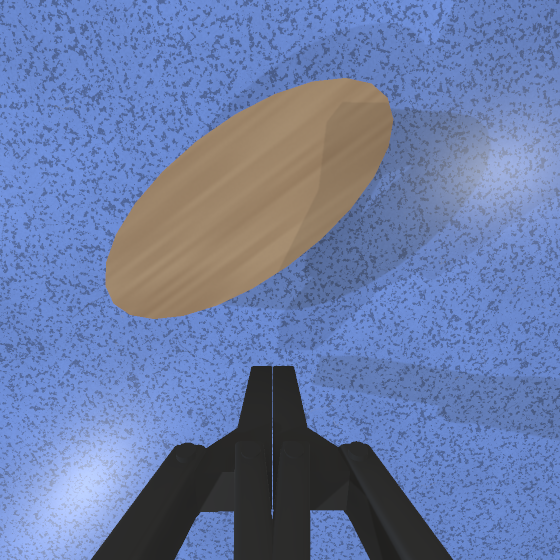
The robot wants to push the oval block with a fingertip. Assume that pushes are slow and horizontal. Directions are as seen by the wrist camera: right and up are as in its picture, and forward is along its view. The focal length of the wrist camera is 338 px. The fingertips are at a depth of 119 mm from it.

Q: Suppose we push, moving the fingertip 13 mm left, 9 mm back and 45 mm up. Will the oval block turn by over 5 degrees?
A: Yes.

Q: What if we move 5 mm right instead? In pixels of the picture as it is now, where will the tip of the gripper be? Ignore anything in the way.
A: (288, 381)

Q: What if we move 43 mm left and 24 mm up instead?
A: (151, 312)
